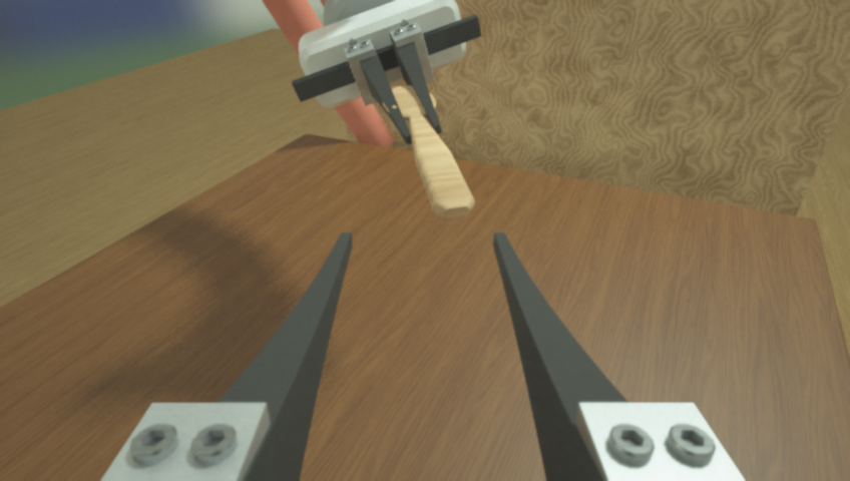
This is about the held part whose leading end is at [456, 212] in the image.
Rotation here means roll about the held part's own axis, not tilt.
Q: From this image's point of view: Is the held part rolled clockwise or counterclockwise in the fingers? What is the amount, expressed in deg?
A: clockwise, 13.6°

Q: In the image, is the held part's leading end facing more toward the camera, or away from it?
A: toward
